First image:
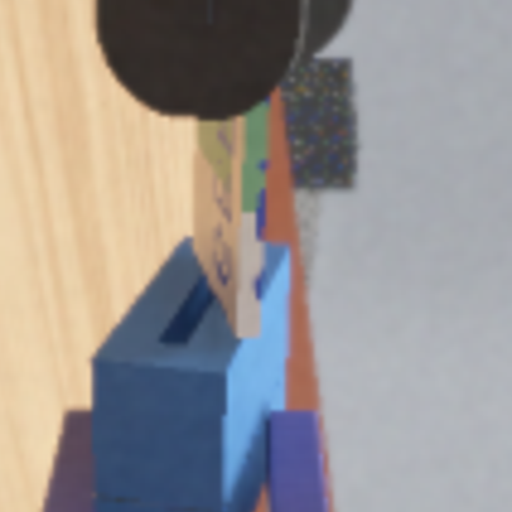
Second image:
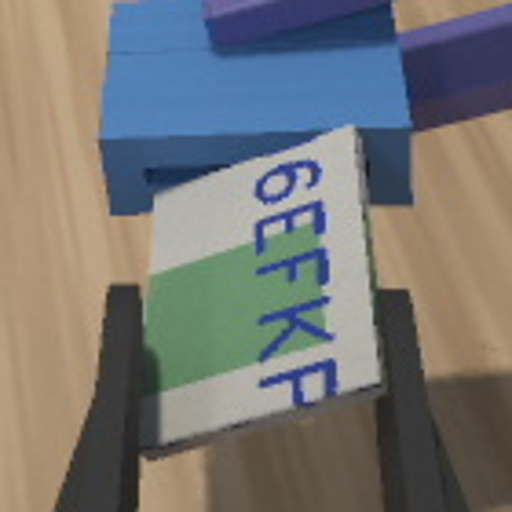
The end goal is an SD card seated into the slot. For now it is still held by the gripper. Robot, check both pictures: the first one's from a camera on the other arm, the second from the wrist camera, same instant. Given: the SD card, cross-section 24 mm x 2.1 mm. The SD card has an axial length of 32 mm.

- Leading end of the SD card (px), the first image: (222, 289)
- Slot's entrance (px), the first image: (202, 295)
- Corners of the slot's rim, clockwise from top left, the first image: (215, 252), (240, 254), (186, 346), (156, 343)
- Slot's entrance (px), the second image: (255, 172)
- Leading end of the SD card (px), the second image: (255, 165)
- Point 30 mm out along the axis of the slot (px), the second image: (262, 413)
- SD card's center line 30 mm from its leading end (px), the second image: (259, 404)
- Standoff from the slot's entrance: 0.8 mm
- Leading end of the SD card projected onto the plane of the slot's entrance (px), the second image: (254, 159)
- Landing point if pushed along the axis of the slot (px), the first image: (222, 297)
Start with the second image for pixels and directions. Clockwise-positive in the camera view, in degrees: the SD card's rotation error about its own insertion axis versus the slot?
-23°
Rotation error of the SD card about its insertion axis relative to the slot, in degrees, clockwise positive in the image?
-23
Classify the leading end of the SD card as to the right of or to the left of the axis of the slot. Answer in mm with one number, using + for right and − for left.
-0.1
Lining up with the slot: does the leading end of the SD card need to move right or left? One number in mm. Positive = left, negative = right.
-0.1
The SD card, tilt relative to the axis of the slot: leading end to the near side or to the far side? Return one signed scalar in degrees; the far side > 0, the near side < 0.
1
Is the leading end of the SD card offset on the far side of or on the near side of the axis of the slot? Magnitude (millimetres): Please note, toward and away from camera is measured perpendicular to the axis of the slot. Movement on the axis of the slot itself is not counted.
Near side, 2.0 mm
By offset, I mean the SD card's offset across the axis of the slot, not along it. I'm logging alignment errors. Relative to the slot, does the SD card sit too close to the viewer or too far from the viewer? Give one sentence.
It sits too close to the viewer.
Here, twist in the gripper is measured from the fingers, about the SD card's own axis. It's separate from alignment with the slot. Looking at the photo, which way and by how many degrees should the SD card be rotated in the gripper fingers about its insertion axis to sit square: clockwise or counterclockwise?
clockwise, 26°
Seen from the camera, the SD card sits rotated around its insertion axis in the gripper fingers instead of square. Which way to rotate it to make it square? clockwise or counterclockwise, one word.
clockwise
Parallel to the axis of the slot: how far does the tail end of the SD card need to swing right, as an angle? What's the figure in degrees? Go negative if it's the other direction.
0
